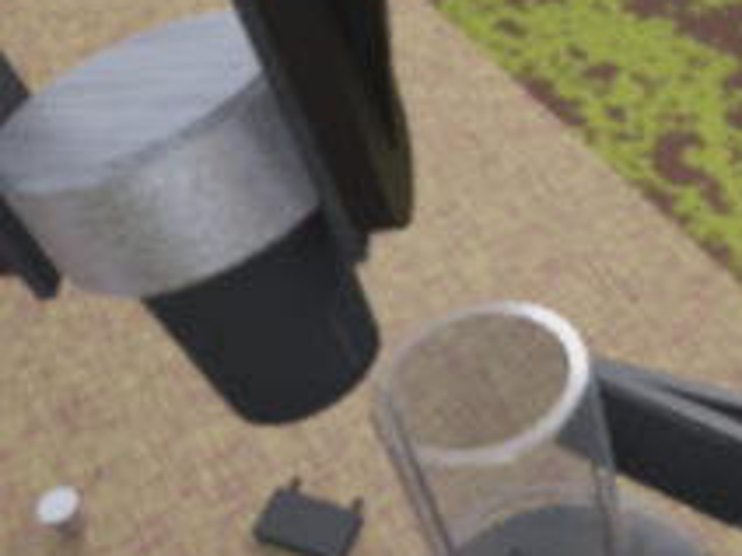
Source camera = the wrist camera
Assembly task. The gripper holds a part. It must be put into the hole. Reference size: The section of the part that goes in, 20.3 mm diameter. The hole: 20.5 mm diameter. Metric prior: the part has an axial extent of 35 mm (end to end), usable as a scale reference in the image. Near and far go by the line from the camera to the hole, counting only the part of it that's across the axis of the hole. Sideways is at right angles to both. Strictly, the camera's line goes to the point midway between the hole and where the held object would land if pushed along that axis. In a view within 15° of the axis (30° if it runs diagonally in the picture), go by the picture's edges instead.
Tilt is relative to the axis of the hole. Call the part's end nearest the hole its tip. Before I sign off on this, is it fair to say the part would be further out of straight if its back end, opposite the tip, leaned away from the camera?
Yes

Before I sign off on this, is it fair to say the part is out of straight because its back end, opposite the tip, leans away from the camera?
Yes

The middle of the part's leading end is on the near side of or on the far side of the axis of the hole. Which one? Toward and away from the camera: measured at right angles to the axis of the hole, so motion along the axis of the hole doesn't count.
far side

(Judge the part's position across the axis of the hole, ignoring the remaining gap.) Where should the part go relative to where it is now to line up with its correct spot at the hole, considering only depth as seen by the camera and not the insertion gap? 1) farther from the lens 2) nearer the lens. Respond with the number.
2

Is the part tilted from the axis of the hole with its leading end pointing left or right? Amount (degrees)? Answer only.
right, 4 deg

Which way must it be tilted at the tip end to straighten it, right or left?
left
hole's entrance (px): (477, 376)
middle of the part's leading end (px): (303, 362)
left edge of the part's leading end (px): (226, 398)
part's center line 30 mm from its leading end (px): (165, 129)
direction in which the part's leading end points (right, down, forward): [0.29, 0.75, 0.60]
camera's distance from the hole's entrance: 10.5 cm
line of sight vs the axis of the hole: 46 deg
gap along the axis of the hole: 5.0 mm
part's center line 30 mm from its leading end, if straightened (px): (190, 125)
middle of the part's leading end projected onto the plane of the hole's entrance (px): (318, 394)
